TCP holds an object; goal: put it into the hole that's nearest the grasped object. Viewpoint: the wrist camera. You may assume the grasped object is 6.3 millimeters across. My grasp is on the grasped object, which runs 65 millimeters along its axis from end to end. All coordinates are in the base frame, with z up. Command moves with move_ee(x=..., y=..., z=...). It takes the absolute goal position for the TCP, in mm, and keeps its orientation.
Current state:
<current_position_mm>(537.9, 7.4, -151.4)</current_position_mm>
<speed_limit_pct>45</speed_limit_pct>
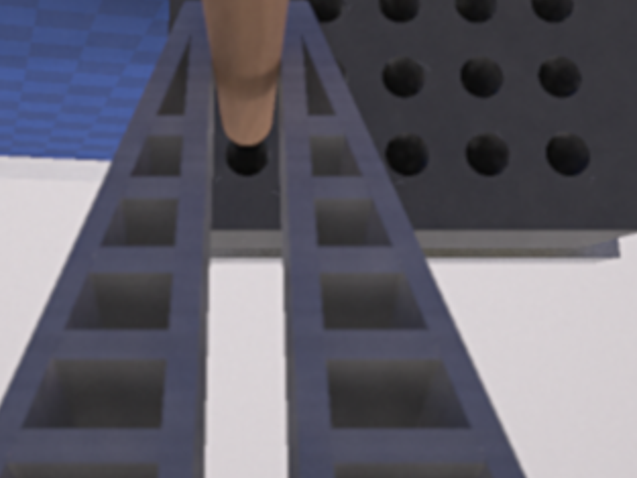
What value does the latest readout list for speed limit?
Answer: 45%
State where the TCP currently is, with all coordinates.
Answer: (537.9, 7.4, -151.4)
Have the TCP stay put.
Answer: move_ee(x=537.9, y=7.4, z=-151.4)
